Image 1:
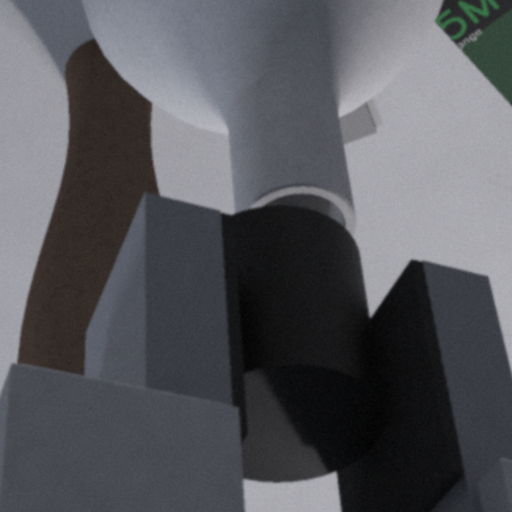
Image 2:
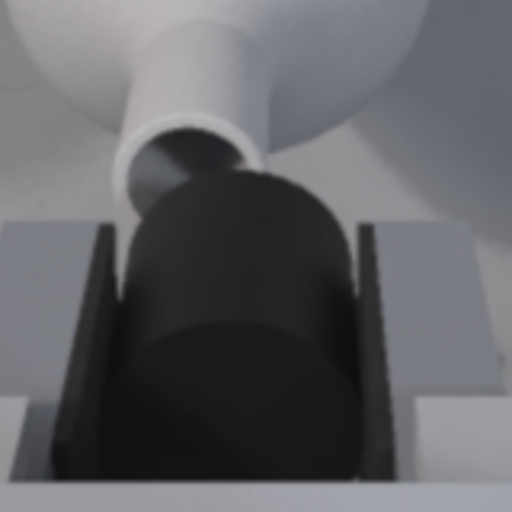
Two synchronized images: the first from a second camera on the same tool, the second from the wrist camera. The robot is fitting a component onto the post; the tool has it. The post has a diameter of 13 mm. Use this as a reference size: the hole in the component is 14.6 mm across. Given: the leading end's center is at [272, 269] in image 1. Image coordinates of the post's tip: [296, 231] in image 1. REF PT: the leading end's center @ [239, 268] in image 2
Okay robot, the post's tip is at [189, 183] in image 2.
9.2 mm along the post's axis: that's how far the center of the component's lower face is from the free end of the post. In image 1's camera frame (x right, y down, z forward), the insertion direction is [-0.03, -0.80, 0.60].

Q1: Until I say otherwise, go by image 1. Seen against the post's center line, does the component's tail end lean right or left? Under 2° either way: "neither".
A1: neither
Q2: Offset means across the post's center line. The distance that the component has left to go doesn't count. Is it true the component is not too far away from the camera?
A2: Yes
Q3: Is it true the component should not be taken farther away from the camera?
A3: No
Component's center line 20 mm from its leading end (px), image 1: [286, 426]
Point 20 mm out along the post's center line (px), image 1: [314, 371]
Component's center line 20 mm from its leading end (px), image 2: [230, 436]
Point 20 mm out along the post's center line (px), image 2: [172, 327]
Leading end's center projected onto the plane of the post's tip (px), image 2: [243, 206]
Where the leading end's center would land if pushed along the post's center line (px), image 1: [265, 207]
